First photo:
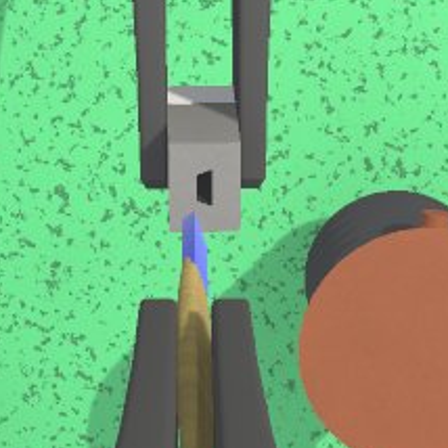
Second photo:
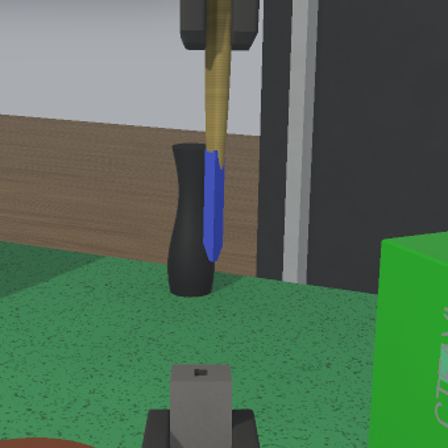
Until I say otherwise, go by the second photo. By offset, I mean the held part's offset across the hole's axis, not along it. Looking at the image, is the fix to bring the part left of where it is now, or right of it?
The fix is to bring it left.

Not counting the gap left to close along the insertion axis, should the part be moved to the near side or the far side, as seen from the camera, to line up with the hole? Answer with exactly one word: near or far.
far
